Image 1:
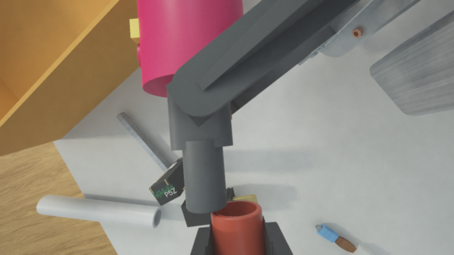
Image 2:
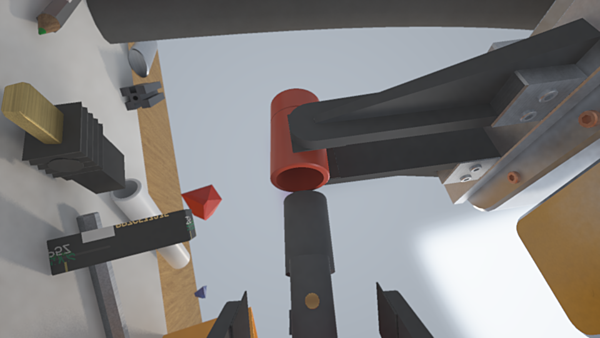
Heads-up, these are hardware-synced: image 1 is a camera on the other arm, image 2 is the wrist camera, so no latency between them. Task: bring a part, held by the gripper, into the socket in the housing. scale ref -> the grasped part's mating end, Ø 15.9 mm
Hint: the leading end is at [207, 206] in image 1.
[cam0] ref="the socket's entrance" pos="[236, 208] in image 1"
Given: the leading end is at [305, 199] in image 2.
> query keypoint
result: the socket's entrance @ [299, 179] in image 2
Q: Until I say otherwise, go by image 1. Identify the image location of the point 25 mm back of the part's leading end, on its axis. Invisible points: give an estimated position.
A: [202, 142]
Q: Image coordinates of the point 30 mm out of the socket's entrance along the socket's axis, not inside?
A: [229, 132]
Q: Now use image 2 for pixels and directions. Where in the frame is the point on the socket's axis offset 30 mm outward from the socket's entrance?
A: [305, 274]
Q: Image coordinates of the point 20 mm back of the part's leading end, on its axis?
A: [308, 254]
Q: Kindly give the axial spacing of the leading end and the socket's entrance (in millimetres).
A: 2.2
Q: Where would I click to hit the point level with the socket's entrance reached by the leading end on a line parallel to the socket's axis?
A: [304, 194]
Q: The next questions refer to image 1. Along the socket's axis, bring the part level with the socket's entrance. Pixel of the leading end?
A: [207, 211]
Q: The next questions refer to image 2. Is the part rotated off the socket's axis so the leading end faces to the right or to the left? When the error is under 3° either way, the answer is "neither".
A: neither
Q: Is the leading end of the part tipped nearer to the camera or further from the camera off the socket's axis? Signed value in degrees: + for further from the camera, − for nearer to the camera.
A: 0
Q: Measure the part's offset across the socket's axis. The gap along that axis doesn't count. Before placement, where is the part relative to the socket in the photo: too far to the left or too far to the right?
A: It's too far to the right.
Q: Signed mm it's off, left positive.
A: -1.3 mm
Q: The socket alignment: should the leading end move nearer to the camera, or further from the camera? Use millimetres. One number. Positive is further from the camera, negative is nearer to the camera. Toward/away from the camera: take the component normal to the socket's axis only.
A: -11.2
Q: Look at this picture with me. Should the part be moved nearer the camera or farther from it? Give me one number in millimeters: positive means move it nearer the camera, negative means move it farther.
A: +11.2 mm
